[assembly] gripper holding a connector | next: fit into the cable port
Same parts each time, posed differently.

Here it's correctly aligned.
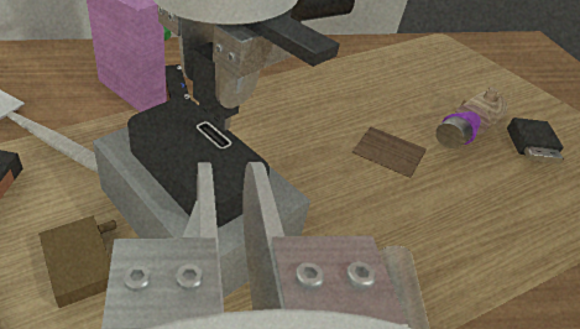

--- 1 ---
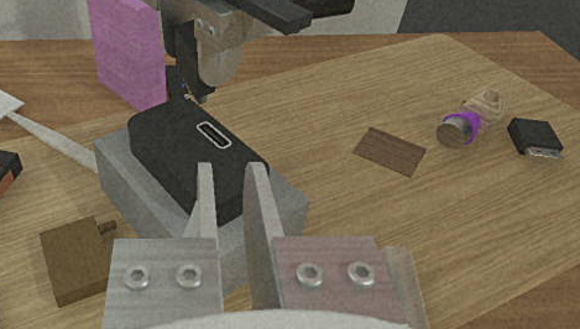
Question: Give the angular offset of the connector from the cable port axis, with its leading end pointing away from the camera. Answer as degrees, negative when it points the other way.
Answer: 18.2
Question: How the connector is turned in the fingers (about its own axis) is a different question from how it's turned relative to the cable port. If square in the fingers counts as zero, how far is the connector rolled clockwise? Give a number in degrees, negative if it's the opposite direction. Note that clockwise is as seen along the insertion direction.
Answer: 10.3
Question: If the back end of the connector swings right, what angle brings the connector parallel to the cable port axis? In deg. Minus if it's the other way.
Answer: -1.2
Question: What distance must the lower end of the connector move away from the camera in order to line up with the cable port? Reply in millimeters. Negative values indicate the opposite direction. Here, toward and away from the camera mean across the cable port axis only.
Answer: -15.8
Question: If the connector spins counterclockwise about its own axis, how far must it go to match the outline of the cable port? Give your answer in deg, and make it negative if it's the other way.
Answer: 8.9

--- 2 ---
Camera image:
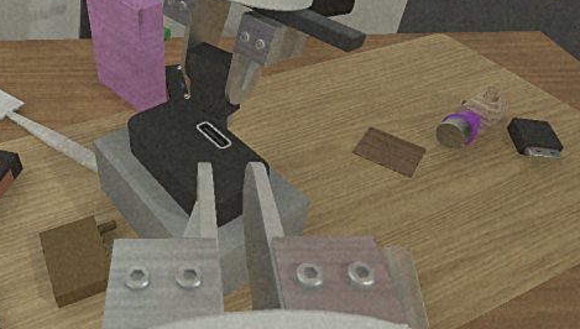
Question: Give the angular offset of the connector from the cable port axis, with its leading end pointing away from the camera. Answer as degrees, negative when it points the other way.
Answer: -1.1
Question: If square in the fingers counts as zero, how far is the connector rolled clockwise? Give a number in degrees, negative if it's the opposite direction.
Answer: -0.3
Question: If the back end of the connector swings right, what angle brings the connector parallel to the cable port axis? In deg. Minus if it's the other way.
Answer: 2.4
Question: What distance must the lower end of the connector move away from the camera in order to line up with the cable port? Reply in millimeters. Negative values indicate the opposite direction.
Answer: -0.1
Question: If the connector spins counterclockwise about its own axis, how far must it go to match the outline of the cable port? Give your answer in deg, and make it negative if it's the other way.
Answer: -10.7

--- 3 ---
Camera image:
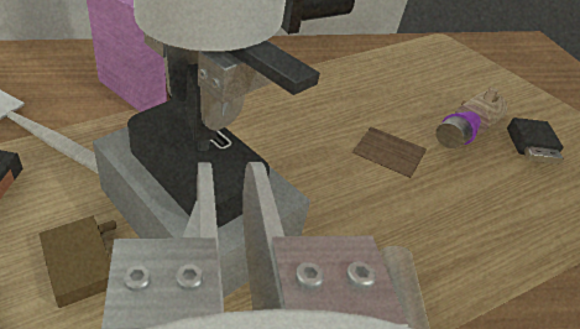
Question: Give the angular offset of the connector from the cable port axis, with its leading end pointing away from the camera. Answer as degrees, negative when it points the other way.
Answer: 1.9
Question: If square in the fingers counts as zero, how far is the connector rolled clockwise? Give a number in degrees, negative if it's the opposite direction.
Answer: 24.8
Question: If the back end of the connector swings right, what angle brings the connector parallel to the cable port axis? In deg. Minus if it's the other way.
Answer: -1.9
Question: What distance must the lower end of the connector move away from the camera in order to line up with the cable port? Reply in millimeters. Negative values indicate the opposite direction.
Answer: 5.2
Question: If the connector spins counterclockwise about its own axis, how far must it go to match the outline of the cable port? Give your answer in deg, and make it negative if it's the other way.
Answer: 24.8

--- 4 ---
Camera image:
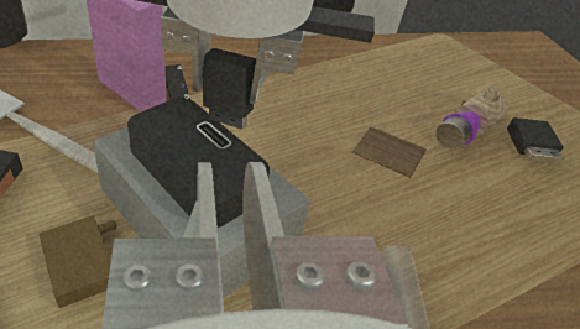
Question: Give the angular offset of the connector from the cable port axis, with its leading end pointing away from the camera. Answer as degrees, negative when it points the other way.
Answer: -4.3
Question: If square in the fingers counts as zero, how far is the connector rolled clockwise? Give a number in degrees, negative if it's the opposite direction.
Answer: 17.7
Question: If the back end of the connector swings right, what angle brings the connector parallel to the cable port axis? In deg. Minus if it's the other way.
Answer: 2.6
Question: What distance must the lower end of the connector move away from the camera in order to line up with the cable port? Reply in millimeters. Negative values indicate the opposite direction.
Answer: -4.3
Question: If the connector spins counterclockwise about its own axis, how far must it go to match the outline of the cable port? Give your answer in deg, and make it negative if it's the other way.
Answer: -21.3

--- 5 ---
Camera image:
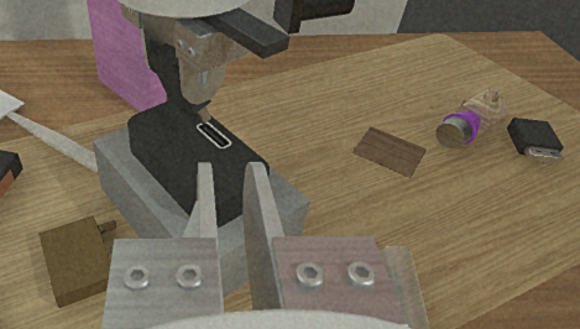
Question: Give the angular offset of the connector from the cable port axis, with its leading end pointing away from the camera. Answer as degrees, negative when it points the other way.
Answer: -2.4
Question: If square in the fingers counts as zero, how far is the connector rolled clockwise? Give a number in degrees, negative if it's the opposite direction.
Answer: -2.1
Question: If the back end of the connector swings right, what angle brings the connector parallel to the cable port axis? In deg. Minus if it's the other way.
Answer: 21.6
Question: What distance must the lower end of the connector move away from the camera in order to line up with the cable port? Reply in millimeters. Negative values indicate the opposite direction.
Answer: -1.1
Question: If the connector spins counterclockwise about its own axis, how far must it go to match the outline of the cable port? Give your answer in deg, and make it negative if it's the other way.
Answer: 0.0

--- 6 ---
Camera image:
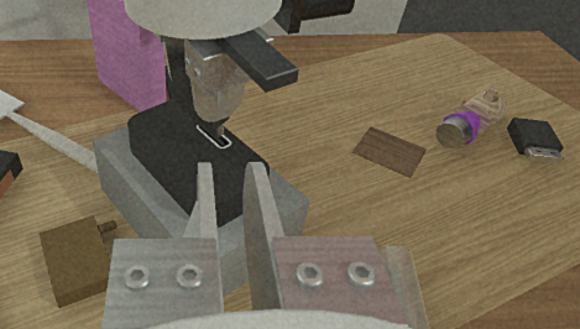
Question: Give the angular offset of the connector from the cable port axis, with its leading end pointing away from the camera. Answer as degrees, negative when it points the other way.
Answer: 8.4
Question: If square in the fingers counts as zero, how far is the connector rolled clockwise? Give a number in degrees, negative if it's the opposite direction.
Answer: -16.7
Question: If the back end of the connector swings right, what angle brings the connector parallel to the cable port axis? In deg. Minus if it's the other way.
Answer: 8.1
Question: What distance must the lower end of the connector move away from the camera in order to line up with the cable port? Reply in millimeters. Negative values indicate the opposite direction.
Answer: 7.4
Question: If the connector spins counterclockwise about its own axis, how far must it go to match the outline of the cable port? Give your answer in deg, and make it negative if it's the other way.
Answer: -6.3

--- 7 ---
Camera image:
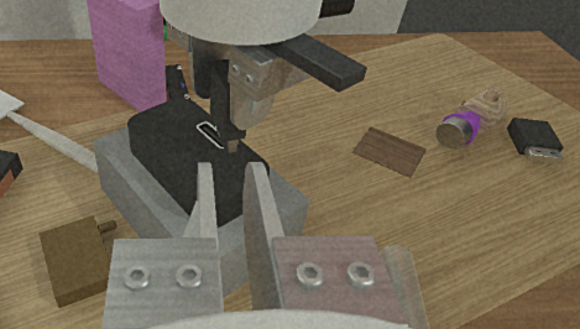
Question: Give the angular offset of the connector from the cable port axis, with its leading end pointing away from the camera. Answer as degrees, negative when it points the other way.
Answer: 0.0
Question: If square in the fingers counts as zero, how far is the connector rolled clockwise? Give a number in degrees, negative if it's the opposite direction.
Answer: 22.9
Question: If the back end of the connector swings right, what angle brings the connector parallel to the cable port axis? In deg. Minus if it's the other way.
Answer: 0.0
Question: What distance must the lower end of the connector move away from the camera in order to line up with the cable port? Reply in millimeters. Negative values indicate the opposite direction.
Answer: 15.5
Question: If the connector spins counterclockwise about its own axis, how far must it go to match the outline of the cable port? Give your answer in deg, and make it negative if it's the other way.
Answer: 22.9
